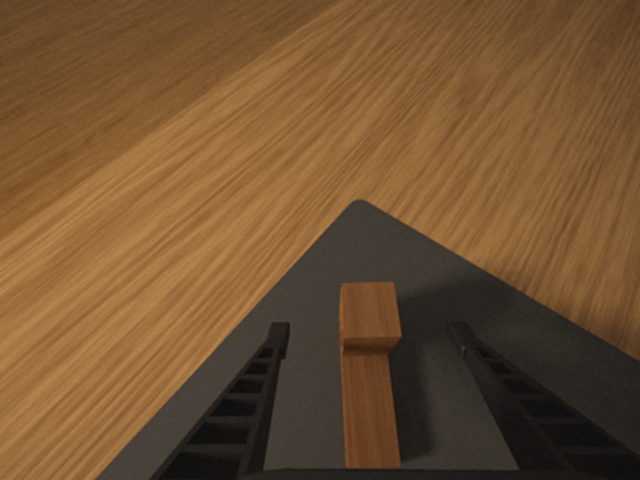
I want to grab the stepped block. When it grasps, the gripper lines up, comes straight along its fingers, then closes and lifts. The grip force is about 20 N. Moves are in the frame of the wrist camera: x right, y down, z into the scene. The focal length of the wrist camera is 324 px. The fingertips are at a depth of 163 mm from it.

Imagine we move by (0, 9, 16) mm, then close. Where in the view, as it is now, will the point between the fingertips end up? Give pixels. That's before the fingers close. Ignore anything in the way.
(363, 336)

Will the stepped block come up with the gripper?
Yes.

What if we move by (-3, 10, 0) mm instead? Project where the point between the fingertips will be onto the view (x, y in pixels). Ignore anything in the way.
(361, 347)

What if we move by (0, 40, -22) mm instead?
(375, 433)

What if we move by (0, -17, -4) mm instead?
(368, 295)

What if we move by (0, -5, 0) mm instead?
(367, 317)

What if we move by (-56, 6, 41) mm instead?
(269, 319)
